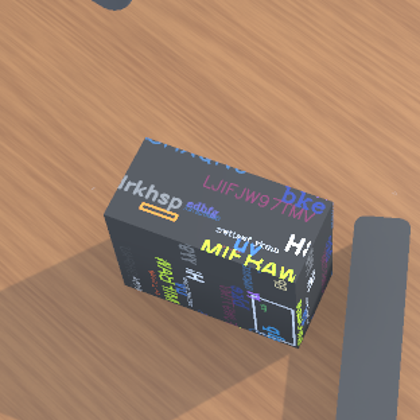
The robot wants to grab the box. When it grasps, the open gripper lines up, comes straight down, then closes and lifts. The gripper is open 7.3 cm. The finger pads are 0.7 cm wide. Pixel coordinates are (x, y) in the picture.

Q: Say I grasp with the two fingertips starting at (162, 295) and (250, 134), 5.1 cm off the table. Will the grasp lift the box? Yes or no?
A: Yes
